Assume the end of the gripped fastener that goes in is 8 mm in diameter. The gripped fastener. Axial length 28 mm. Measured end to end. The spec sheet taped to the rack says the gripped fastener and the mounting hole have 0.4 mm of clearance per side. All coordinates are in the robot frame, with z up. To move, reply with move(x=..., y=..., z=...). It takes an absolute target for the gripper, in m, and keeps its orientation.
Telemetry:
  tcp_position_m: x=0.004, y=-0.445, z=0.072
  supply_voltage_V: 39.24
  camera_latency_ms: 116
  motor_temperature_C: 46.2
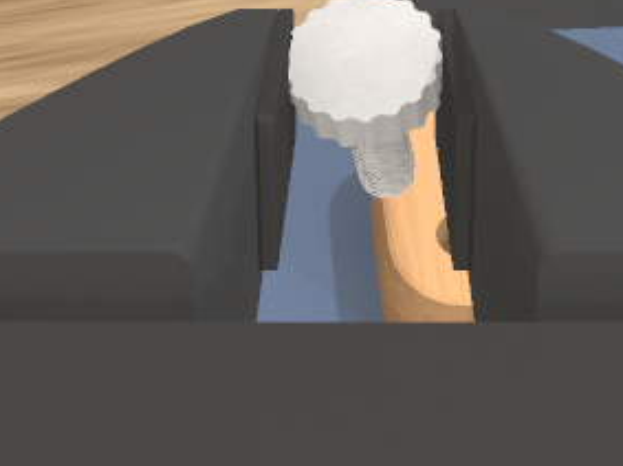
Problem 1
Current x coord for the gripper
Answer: 0.004 m
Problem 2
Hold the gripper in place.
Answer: move(x=0.004, y=-0.445, z=0.072)
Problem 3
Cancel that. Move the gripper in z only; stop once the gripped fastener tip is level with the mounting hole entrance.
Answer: move(x=0.004, y=-0.445, z=0.042)
